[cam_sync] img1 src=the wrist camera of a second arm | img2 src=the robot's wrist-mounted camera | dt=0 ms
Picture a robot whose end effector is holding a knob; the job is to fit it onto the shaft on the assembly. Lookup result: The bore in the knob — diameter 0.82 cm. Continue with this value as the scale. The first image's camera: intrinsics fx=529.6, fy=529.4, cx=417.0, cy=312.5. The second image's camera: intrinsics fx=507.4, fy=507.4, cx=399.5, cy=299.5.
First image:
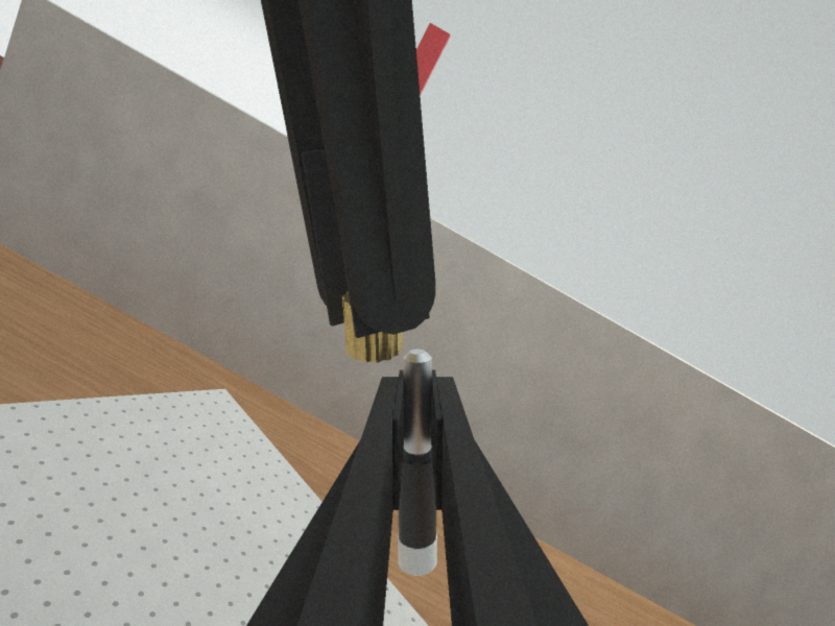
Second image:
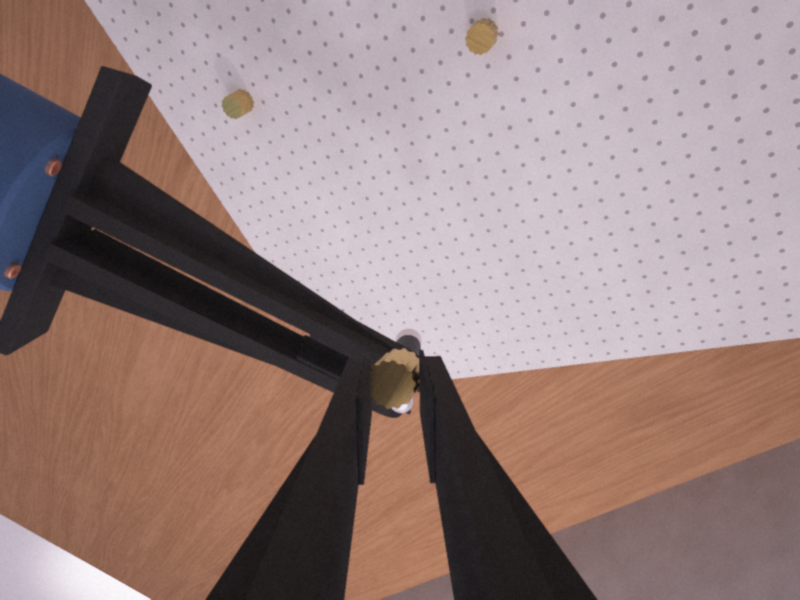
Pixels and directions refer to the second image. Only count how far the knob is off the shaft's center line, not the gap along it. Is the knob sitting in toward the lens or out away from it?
in
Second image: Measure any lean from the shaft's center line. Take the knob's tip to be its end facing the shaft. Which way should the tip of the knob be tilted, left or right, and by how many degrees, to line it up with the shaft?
Left, 10 degrees
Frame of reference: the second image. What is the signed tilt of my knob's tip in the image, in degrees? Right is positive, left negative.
10°
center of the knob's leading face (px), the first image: (374, 348)
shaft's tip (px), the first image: (417, 351)
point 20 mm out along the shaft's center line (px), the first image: (417, 280)
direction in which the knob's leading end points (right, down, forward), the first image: [0.00, 0.90, 0.44]
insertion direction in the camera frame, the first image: [0.00, 0.97, 0.26]
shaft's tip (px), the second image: (400, 404)
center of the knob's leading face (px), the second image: (401, 370)
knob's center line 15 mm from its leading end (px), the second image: (390, 384)
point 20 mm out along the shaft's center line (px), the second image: (397, 433)
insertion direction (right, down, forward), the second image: [0.06, -0.23, 0.97]
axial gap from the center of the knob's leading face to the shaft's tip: 3 mm
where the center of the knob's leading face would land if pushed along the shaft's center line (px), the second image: (402, 367)
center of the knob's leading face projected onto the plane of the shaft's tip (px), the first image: (374, 359)
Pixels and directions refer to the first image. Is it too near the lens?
Yes
